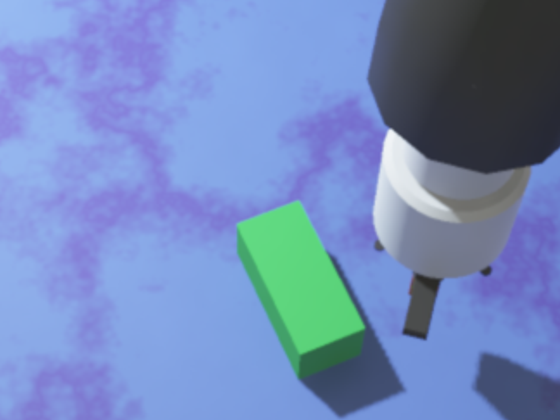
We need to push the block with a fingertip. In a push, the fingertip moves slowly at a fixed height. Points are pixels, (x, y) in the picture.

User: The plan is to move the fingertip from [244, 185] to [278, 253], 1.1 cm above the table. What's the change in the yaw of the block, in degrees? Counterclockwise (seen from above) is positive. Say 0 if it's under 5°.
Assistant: 0
